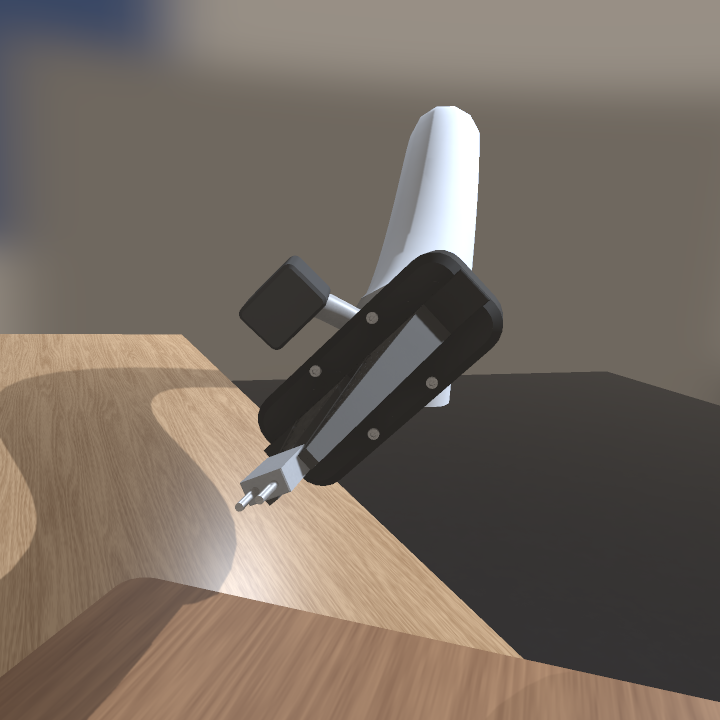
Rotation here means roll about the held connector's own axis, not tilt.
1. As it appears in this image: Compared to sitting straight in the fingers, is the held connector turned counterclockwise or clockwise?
clockwise
